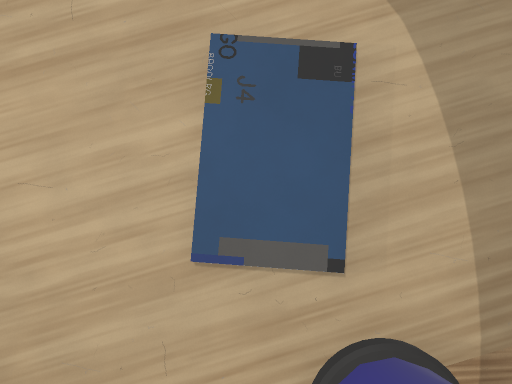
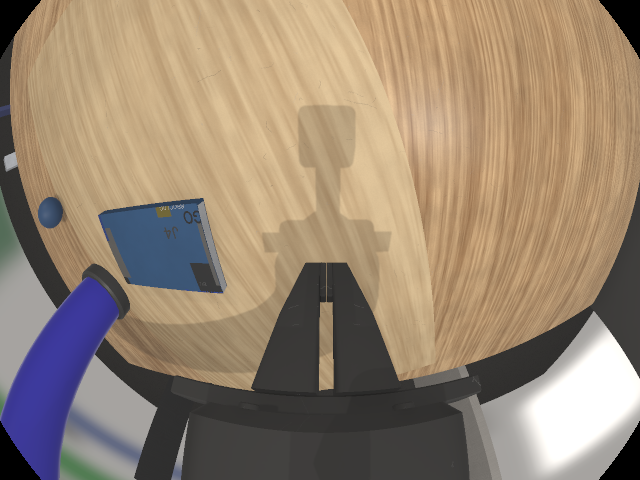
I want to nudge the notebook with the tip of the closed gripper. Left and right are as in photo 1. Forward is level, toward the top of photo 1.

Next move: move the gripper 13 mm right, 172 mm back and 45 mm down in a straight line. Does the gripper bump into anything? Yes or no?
No
